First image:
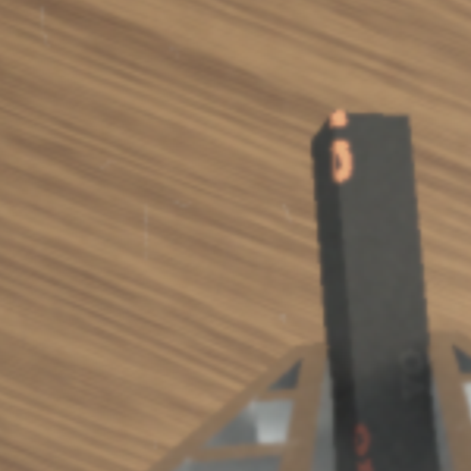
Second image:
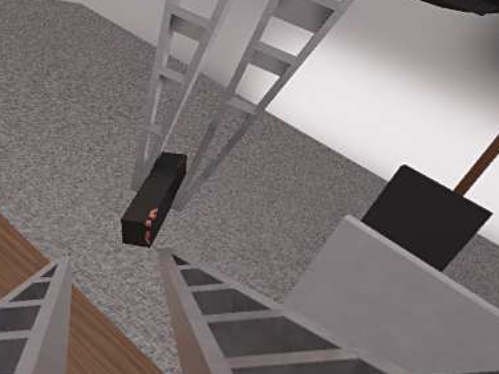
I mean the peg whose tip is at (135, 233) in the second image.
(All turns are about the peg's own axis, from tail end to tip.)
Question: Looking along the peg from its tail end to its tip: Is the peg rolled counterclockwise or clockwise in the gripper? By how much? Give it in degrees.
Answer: Clockwise, 21°

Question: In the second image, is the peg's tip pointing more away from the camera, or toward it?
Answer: Toward

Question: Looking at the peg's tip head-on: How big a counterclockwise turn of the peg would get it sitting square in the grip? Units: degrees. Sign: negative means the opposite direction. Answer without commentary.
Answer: -21

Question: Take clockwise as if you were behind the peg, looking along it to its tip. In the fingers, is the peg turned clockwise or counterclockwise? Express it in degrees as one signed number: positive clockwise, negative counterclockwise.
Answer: 21
